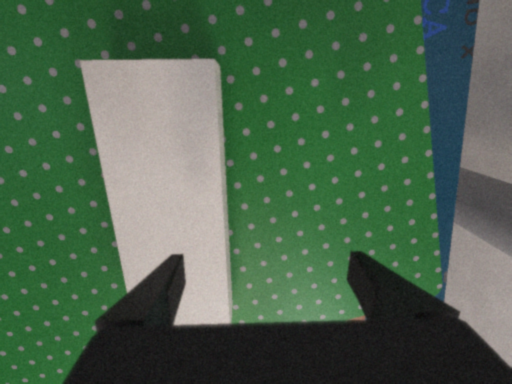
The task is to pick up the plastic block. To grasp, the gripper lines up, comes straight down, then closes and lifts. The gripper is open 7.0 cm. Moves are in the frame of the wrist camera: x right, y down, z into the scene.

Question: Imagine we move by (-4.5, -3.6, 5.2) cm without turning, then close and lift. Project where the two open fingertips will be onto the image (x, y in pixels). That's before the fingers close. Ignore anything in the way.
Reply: (133, 185) and (248, 185)

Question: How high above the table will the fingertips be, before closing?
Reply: 0.5 cm

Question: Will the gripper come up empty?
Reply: Yes.
